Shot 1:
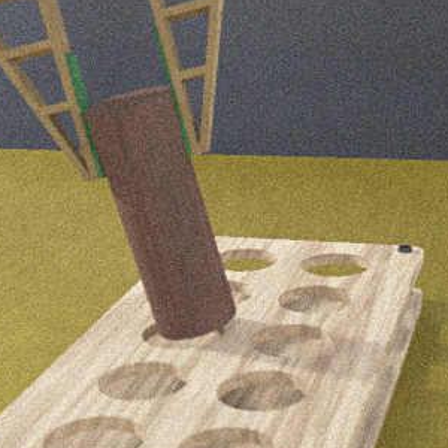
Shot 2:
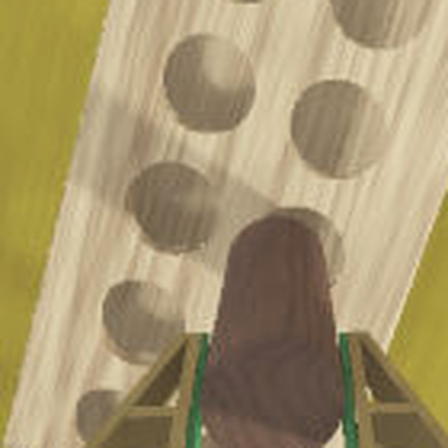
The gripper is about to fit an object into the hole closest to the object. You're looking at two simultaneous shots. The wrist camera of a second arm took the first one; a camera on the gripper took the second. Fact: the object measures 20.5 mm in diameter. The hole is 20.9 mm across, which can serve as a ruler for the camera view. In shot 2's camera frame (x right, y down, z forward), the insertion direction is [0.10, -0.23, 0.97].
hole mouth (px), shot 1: (183, 332)
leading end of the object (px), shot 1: (197, 320)
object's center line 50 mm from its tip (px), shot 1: (138, 133)
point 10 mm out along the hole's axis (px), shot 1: (180, 295)
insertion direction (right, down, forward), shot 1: [0.02, 0.93, 0.36]
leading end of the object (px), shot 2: (276, 262)
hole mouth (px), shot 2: (296, 253)
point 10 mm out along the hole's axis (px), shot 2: (286, 269)
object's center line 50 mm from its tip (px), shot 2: (274, 375)
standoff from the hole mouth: 2 mm
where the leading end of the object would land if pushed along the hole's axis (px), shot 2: (279, 259)
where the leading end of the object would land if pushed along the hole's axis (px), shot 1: (198, 329)
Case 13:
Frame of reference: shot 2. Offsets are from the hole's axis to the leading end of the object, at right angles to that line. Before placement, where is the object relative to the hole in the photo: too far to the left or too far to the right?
It's too far to the left.
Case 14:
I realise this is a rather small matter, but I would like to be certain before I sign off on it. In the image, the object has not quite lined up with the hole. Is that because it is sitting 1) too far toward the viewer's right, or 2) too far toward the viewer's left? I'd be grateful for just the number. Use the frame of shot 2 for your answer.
2
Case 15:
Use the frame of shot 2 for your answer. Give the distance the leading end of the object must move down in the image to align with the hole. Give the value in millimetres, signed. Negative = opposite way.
-1
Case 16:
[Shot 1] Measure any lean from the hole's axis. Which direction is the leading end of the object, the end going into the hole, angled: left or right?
right
